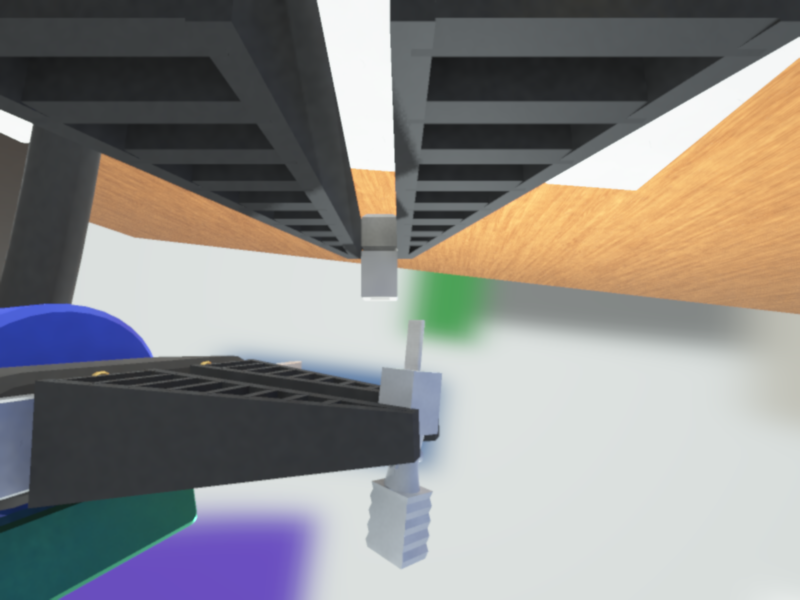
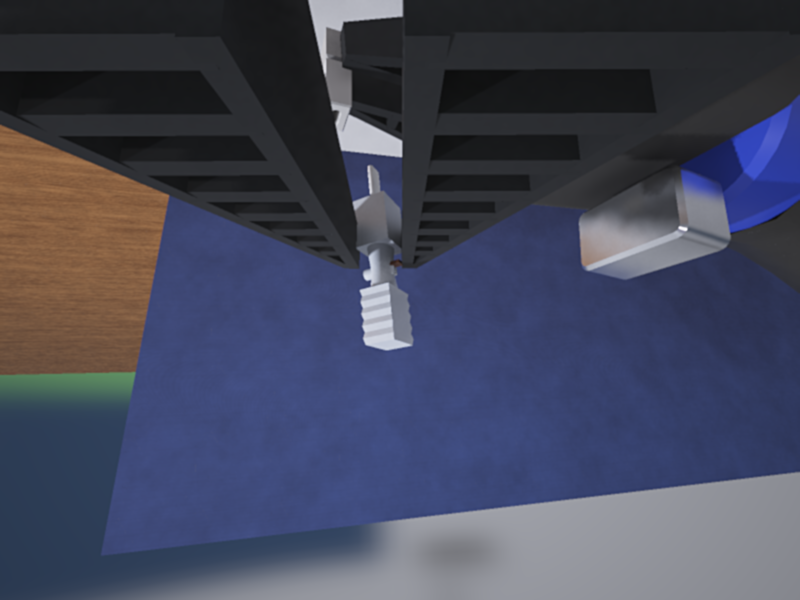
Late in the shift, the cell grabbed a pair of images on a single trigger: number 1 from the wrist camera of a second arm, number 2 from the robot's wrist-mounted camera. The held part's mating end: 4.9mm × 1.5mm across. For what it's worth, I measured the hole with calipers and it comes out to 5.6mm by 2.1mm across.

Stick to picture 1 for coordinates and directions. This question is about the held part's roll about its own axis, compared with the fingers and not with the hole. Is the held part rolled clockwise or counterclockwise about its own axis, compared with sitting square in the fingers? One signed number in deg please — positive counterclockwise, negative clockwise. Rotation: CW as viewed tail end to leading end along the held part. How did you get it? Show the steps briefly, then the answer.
Across its leading end, its midline runs from [409, 320] to [423, 320]
Square in the fingers, that would run from [407, 319] to [426, 320]
So it's rolled about 25° counterclockwise
Answer: 25
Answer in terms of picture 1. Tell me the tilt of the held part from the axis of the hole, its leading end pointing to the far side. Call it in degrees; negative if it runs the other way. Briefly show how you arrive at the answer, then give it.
Leading end at [416, 320]
50 mm back along its center line: [396, 542]
If it were straight, that would be at [417, 540]
The difference has a component of 3.6 px to the near side
At about 2.33 px/mm, that's 3.6 / 2.33 = 1.5 mm
Its tail end leans asin(1.5 / 50) = 2° that way, so its leading end points to the far side
Answer: 2
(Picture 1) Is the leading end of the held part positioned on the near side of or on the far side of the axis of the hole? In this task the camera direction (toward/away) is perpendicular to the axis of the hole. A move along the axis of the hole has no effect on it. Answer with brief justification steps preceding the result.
Picture 1: leading end at [416, 320], hole at [379, 299]
Picture 2: leading end at [373, 169], hole at [334, 117]
Let g be the gap along the axis, d the offset away from picture 1's camera, and s the offset to the right in picture 1
s ≈ 9.6 mm
In picture 1 it looks 5.1 mm out along the axis: 0.99 g + 0.12 d - 0.01 s = 5.1
In picture 2 it looks 11.0 mm across the axis (right is positive): -0.98 d - 0.2 s = 11.0
Solving: g = 6.8 mm, d = -13.2 mm
Answer: near side
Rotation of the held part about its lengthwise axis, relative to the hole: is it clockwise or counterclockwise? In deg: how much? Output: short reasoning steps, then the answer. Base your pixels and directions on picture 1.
Across its leading end, its midline runs from [409, 320] to [423, 320]
Matched to the hole, that would run from [406, 319] to [426, 321]
So it's rolled about 45° counterclockwise
Answer: counterclockwise, 45 degrees
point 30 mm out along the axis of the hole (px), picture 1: [379, 409]
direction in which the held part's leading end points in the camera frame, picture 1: [0.10, -0.98, 0.15]
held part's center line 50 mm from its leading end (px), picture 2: [389, 337]
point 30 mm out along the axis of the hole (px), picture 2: [334, 224]
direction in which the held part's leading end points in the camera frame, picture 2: [-0.10, -0.95, 0.30]
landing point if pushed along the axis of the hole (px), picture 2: [372, 149]
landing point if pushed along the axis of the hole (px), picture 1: [416, 292]
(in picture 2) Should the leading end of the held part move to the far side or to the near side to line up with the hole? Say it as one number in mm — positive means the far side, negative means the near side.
-12.6
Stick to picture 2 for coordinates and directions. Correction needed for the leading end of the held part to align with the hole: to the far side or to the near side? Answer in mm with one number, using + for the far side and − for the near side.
-12.6
